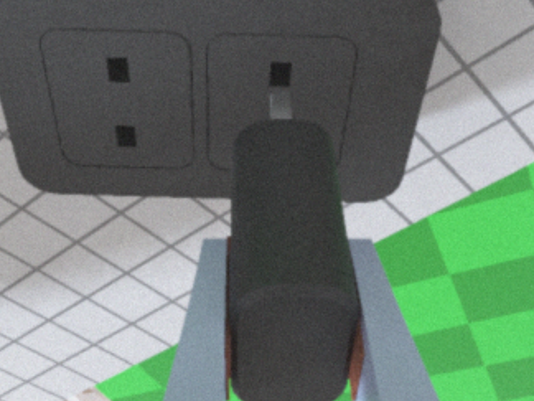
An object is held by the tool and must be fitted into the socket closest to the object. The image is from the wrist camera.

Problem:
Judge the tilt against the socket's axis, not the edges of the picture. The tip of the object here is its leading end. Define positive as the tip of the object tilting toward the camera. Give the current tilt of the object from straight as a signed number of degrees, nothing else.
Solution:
-3

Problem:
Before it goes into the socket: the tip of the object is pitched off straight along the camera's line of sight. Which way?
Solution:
Away from the lens

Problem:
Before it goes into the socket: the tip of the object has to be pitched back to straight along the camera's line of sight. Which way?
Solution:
Toward the lens

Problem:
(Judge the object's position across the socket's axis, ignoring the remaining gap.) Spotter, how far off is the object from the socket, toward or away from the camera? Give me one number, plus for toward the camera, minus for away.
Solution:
+4.3 mm

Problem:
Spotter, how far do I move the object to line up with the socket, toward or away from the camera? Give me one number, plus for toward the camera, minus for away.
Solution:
-4.3 mm
